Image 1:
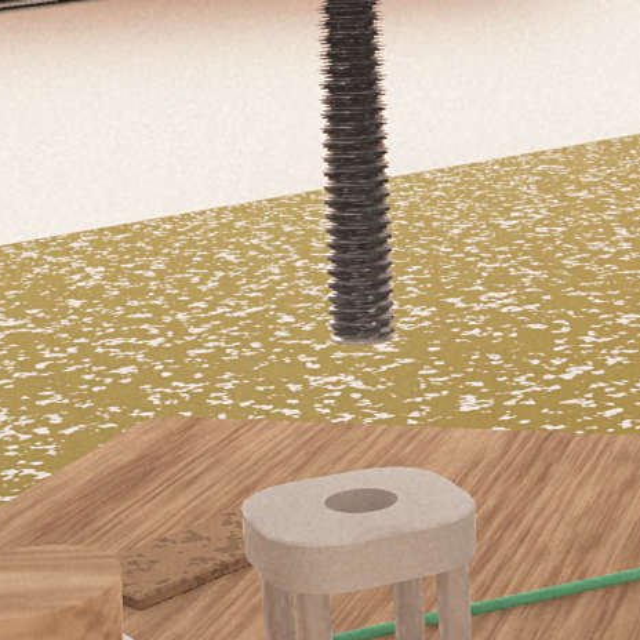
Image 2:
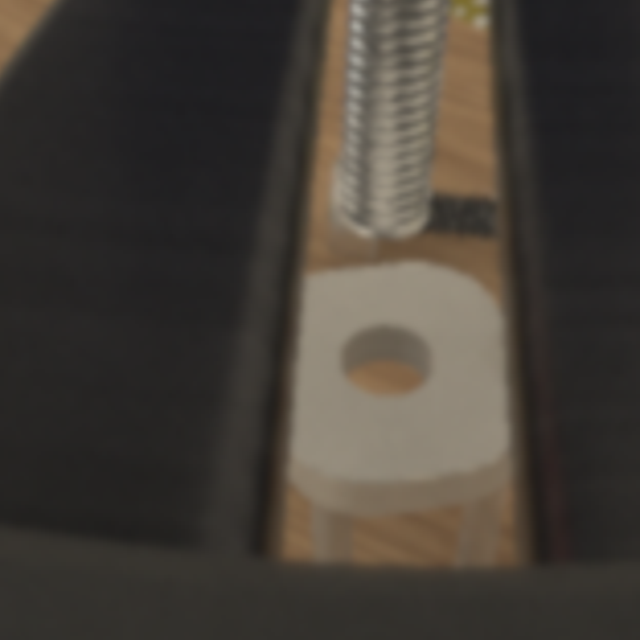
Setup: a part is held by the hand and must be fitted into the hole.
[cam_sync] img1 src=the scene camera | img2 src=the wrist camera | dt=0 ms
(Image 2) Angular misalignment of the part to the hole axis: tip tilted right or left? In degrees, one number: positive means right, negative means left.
-1
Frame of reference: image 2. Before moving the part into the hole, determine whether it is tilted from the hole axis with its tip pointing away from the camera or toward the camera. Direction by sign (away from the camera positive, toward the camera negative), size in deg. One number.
-1
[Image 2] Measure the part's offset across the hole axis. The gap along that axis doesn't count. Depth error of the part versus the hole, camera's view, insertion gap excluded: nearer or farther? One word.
farther
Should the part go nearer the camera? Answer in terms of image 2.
Yes
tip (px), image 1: (362, 338)
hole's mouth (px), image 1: (361, 500)
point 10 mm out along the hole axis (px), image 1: (357, 437)
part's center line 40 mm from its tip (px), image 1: (351, 56)
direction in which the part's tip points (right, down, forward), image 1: [0.03, 0.94, 0.35]
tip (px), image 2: (383, 211)
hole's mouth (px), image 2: (387, 360)
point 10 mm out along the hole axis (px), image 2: (388, 309)
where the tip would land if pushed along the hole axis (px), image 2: (378, 347)
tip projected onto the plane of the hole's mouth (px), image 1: (372, 496)
